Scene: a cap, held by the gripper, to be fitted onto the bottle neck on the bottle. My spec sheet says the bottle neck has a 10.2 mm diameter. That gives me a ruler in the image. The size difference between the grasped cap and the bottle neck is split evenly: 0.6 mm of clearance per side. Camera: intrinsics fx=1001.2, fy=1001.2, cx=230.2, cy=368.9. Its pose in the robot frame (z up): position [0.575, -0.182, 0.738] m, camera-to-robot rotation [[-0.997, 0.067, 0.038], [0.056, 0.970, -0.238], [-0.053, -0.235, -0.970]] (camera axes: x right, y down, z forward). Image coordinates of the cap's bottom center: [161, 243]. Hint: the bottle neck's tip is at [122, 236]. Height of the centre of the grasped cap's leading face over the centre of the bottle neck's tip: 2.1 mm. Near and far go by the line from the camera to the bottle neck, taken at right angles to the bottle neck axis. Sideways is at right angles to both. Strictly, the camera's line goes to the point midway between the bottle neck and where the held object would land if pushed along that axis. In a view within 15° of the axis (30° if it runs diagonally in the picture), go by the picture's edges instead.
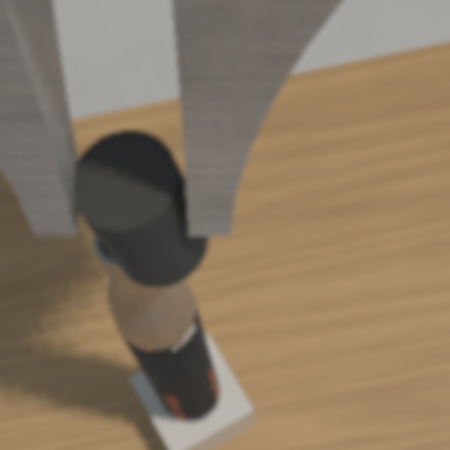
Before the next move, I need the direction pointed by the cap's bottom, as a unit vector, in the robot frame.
[-0.13, 0.07, -0.99]
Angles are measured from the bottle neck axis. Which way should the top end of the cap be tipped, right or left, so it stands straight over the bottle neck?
It should be tipped right.
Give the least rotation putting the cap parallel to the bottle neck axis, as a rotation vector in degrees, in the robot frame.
[-4, -7, 0]
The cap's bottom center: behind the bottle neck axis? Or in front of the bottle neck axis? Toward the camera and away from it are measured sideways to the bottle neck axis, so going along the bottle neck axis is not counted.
in front
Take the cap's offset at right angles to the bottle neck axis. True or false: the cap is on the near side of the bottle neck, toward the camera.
True
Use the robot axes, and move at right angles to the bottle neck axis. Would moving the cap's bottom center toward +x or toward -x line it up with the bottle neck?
+x
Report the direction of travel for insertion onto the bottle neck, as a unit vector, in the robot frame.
[0.00, 0.00, -1.00]
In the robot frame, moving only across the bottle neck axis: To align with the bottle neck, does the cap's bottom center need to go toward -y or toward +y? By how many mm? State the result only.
-y, 2.4 mm
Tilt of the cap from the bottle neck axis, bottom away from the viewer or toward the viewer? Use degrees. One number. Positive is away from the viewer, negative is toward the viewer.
-6
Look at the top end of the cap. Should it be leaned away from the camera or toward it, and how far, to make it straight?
Toward the camera, 6 degrees
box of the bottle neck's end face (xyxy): [92, 207, 153, 266]
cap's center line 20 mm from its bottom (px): [126, 185]
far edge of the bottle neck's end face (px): [112, 209]
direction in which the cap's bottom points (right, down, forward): [0.18, 0.29, 0.94]
